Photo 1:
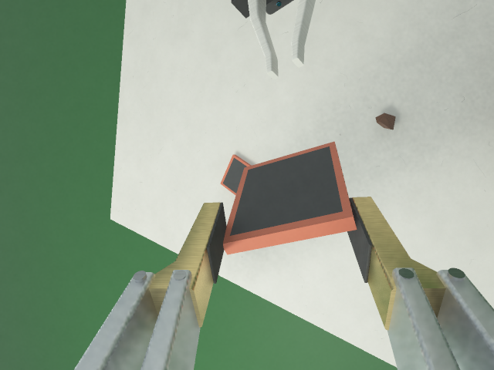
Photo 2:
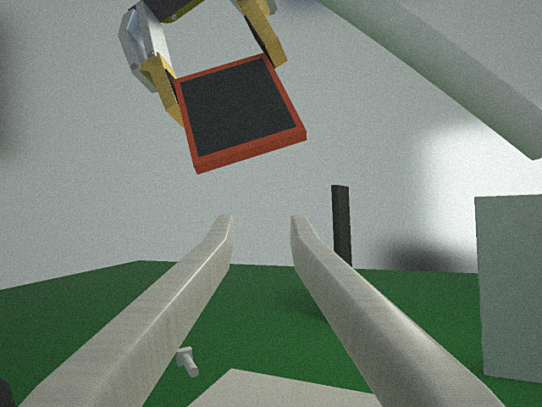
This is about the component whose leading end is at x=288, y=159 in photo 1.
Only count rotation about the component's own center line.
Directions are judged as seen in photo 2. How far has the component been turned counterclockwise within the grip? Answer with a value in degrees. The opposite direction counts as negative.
-16

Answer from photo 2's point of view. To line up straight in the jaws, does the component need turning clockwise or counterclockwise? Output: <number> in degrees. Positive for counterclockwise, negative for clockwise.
16

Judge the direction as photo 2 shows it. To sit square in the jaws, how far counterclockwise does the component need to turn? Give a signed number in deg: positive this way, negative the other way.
16
